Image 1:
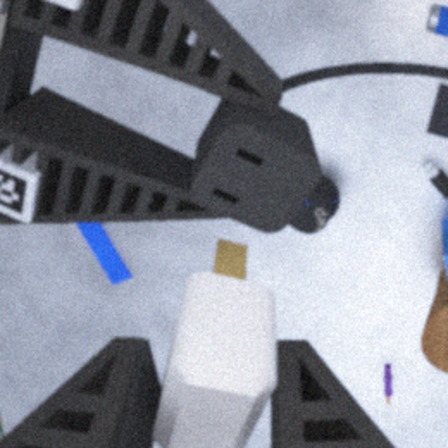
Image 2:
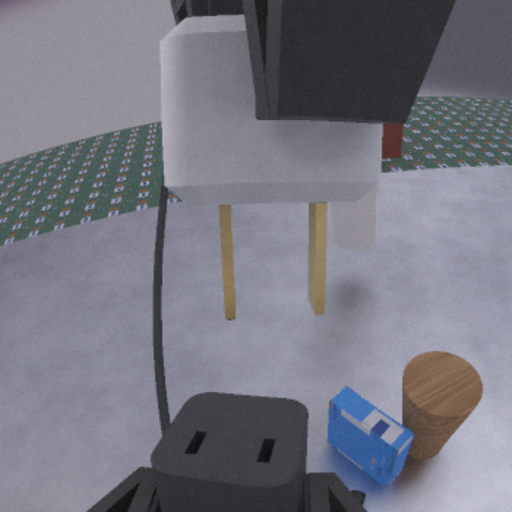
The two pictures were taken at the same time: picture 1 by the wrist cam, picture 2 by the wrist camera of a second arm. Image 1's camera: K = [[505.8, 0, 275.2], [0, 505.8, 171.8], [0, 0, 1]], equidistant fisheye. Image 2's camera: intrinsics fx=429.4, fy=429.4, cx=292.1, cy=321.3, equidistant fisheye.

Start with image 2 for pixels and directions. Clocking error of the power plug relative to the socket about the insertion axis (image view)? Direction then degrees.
CCW 13.9 deg
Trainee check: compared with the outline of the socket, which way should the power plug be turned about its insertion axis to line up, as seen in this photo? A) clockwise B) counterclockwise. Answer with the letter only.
A
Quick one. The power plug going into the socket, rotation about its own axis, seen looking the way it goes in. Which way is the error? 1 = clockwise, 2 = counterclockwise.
2
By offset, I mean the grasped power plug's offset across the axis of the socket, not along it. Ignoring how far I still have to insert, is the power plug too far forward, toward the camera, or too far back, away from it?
It's too far forward.
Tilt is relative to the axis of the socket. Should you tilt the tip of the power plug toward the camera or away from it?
toward
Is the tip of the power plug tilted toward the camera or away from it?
away
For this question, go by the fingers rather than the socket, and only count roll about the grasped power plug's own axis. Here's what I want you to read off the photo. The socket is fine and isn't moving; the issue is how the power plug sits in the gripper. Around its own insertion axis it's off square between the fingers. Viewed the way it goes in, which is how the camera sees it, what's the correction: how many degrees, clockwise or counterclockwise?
17.0 degrees counterclockwise
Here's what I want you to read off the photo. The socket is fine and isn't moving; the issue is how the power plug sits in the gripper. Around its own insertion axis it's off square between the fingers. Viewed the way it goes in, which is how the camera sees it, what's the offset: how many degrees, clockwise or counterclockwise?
17.0 degrees clockwise
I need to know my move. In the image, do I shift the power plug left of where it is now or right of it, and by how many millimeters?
Left of it, 7.6 mm
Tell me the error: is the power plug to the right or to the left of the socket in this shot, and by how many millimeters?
To the right, 7.6 millimeters
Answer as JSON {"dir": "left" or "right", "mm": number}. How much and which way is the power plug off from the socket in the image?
{"dir": "right", "mm": 7.6}
